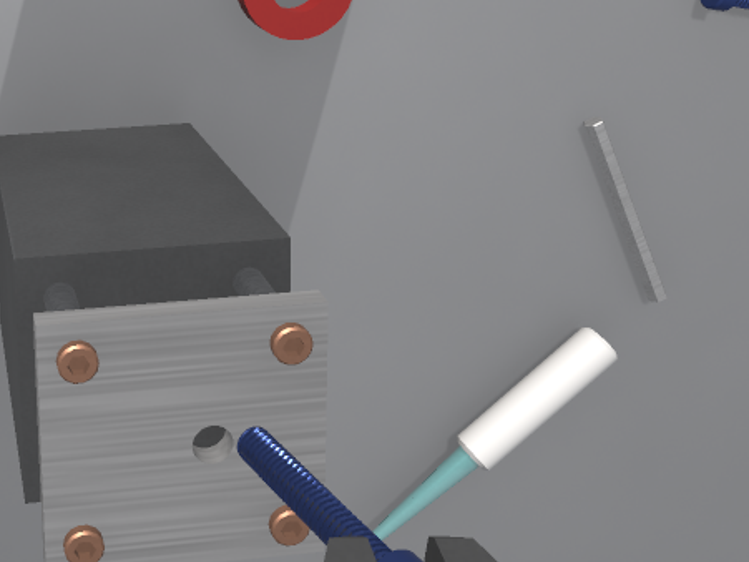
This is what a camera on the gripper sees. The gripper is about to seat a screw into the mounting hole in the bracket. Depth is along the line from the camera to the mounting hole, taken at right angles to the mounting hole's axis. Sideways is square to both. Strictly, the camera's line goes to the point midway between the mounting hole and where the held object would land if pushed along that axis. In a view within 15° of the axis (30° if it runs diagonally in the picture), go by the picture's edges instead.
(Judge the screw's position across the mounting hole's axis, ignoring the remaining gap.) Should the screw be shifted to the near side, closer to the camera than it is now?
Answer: No
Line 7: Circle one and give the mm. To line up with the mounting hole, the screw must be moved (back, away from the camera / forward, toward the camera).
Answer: Back, away from the camera, 3.9 mm
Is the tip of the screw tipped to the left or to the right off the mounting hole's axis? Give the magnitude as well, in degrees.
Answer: Left, 13°
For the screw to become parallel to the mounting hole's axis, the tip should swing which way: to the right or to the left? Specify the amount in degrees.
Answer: Right, 13°
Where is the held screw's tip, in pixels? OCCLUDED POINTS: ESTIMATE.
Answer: (251, 442)
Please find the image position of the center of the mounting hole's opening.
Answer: (212, 444)
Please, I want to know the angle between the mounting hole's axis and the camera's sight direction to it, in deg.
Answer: 35°
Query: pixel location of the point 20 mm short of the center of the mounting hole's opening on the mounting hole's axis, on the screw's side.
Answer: (254, 536)
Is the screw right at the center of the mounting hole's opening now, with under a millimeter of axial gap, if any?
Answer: No
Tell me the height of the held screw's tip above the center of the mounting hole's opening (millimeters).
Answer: 8.8 mm
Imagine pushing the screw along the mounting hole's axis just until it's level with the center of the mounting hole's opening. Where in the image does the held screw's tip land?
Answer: (233, 407)
